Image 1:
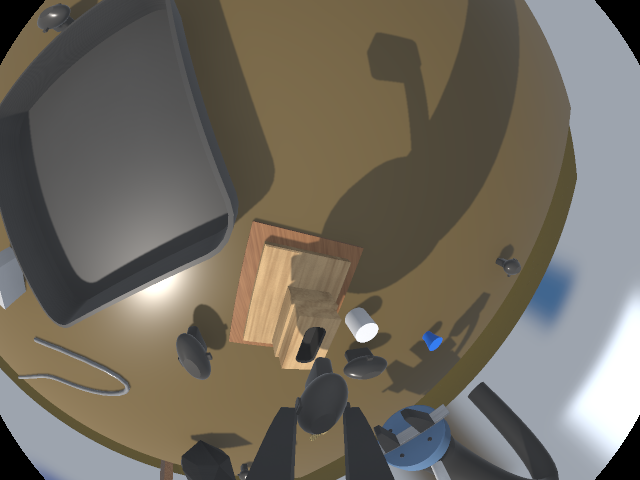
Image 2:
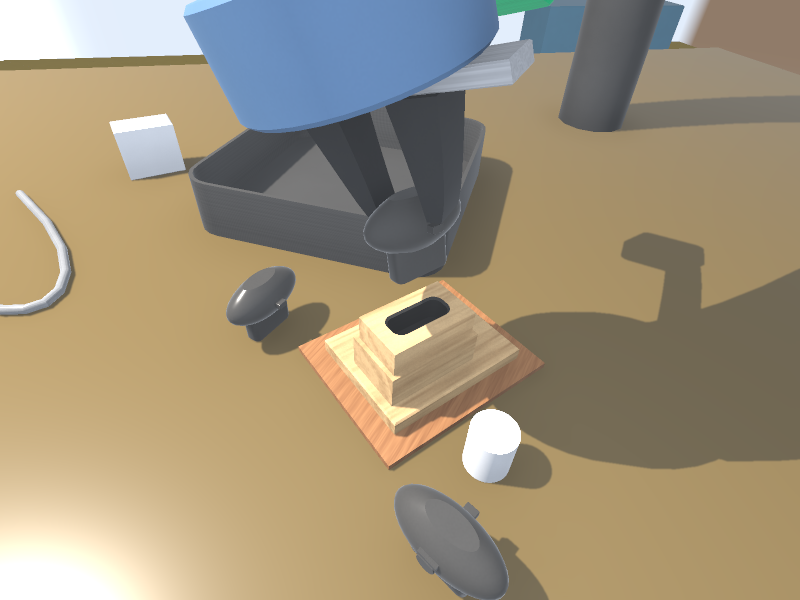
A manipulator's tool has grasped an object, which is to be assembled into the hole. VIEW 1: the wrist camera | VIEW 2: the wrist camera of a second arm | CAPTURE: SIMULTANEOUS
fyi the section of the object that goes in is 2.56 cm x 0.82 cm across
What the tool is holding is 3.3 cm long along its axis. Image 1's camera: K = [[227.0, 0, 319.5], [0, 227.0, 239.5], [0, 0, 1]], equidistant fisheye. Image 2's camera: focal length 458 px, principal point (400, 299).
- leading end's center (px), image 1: (317, 372)
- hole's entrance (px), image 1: (310, 346)
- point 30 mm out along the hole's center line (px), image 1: (325, 384)
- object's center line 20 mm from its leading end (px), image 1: (320, 402)
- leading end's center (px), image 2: (418, 270)
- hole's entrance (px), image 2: (418, 314)
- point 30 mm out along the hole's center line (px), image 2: (423, 258)
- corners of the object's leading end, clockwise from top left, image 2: (388, 278), (435, 257), (447, 263), (400, 285)
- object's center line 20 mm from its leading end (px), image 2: (414, 224)
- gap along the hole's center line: 22.3 mm
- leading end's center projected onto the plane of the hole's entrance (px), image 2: (415, 311)
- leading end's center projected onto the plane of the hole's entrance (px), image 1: (306, 345)

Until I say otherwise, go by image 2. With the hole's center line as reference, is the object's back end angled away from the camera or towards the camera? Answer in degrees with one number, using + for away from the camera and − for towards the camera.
9

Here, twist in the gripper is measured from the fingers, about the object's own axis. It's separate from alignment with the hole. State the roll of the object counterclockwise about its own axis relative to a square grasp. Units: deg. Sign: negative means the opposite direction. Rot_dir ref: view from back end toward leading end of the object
-16

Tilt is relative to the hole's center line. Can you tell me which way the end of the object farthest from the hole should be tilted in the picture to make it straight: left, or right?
Right

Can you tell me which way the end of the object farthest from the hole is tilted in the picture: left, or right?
Left

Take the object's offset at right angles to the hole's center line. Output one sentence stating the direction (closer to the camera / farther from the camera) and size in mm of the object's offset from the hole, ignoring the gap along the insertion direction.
The object is 2.0 mm farther from the camera.

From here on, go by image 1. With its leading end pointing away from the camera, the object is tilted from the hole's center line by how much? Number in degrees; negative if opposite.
6

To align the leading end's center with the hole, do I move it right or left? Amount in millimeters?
1.8 mm right
